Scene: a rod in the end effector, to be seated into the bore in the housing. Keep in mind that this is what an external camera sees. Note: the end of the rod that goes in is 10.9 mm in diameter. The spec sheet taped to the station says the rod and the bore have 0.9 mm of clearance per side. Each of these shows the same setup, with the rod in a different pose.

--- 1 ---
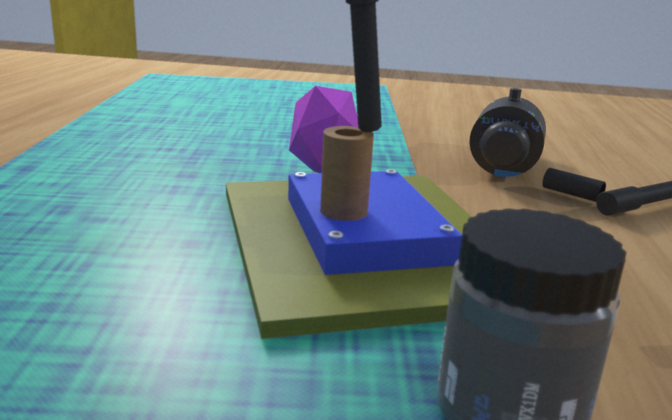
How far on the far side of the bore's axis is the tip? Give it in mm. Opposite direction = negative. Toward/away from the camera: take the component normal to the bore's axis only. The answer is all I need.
6

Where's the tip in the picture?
[370, 128]

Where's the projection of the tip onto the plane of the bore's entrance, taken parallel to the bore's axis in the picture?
[369, 130]

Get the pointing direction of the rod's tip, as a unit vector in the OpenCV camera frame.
[0.08, 0.89, 0.44]

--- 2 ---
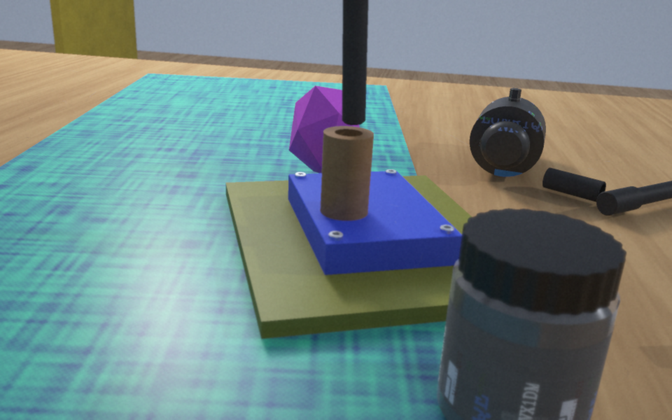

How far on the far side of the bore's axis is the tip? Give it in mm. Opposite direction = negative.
7

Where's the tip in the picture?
[353, 122]

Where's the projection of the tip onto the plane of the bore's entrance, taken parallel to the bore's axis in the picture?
[353, 128]

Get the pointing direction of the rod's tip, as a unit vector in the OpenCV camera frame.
[0.00, 0.90, 0.44]

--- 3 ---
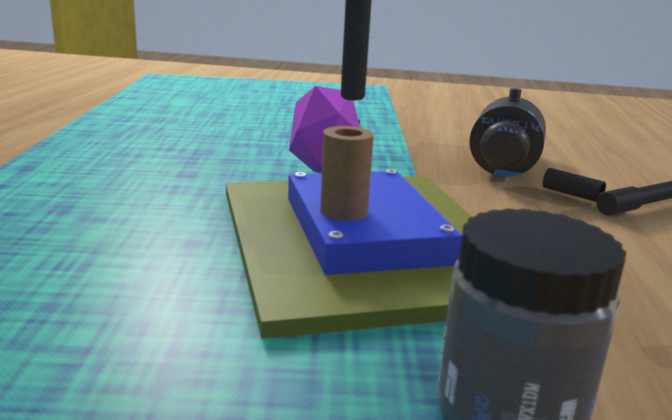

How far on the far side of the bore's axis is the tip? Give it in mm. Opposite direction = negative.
0

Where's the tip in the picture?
[352, 98]

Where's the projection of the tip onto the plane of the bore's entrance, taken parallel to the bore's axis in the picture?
[350, 132]

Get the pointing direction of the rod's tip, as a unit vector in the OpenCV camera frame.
[-0.05, 0.93, 0.37]

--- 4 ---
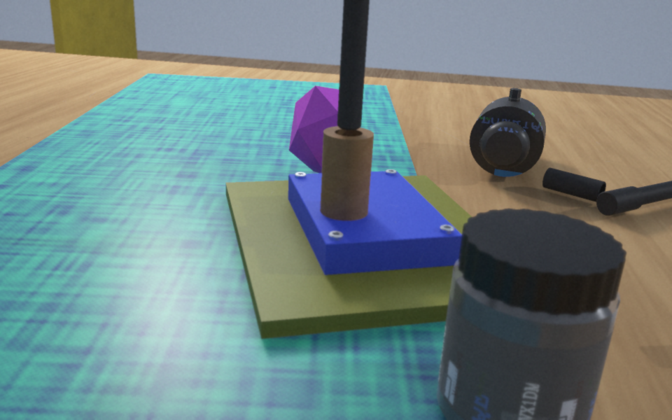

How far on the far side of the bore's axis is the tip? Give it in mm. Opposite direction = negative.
0

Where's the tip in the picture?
[349, 127]

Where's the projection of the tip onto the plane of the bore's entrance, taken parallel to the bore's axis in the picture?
[348, 132]

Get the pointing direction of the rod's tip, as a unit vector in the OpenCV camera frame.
[-0.05, 0.93, 0.37]

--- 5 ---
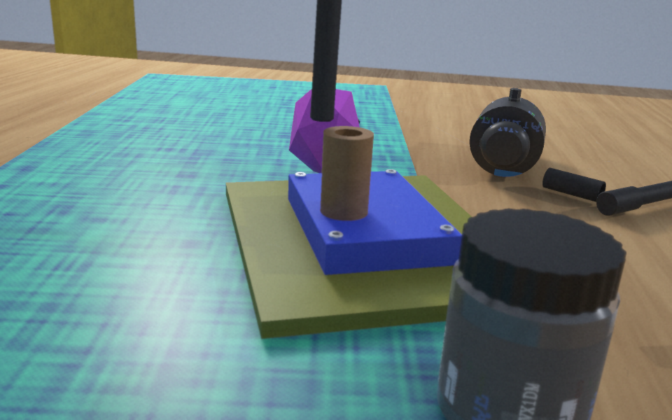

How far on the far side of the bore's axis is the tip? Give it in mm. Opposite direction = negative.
6

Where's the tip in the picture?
[321, 120]

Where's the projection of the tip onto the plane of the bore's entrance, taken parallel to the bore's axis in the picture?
[321, 127]

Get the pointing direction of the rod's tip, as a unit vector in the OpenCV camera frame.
[-0.07, 0.95, 0.29]

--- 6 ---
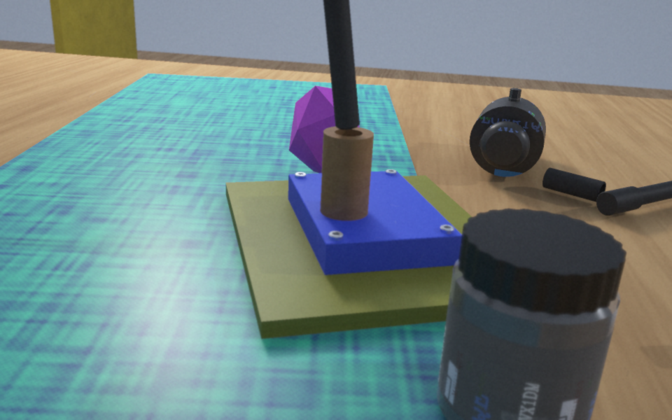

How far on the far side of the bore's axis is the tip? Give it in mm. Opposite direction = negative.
-2

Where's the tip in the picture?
[347, 127]

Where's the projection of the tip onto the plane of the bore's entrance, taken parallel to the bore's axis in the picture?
[347, 133]

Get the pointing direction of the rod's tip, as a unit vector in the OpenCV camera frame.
[0.10, 0.94, 0.34]

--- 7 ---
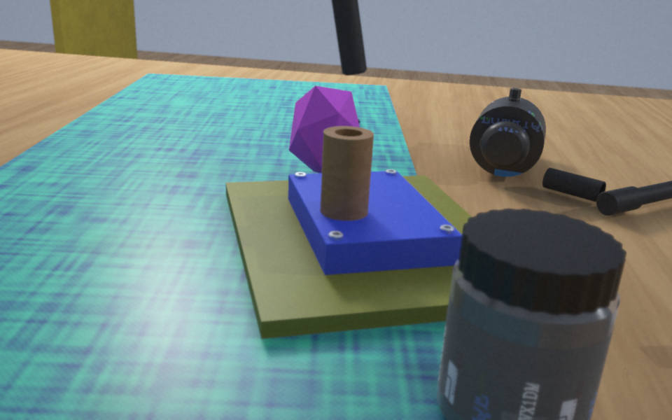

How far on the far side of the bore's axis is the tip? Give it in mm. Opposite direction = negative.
-1

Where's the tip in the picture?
[354, 73]

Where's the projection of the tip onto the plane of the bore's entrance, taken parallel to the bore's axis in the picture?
[351, 133]

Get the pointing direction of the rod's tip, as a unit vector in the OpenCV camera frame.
[0.15, 0.94, 0.31]

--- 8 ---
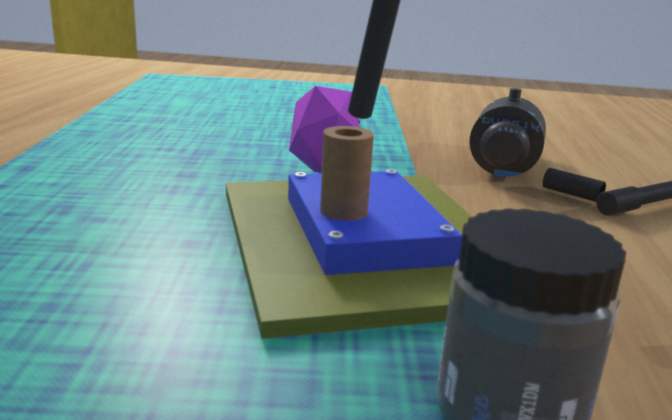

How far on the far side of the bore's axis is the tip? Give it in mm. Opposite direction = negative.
-2

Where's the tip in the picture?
[359, 114]

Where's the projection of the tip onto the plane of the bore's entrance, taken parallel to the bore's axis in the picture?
[358, 134]

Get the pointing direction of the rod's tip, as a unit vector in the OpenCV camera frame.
[-0.20, 0.85, 0.49]
